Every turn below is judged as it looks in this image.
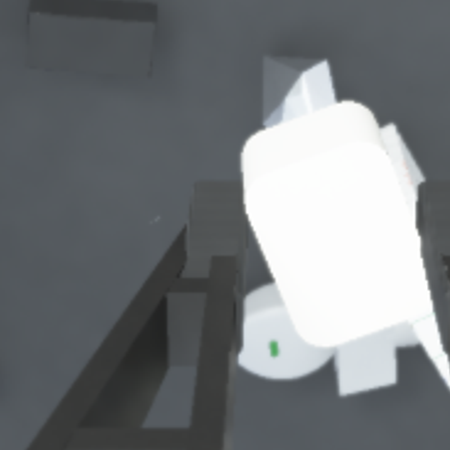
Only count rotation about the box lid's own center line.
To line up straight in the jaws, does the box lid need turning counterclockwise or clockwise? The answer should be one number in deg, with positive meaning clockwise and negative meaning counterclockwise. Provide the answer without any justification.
20
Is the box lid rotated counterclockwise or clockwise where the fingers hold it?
Counterclockwise
